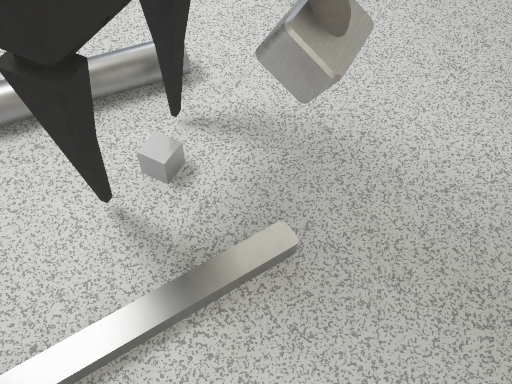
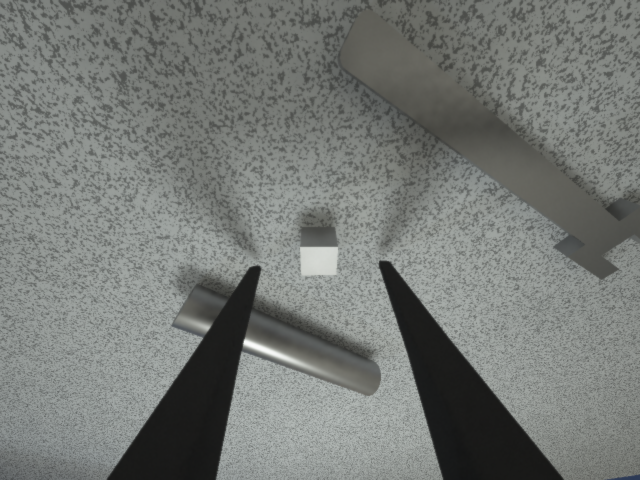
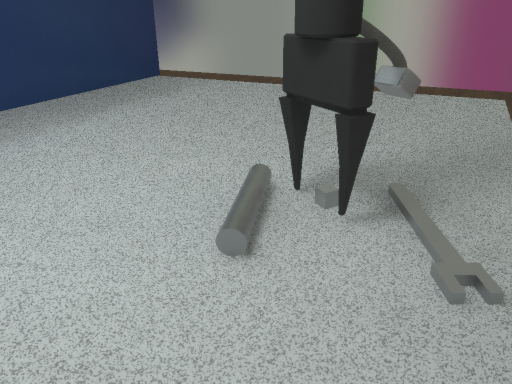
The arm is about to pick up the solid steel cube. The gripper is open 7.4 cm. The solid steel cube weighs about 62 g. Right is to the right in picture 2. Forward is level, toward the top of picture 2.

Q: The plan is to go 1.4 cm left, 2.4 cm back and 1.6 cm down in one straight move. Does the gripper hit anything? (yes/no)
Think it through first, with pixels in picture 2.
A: Path of the gripper's tip: (319, 265) to (300, 276)
Height above the table: 0.7 cm to -0.8 cm
After 1.6 cm, a finger hits the table at (248, 272).
Answer: yes
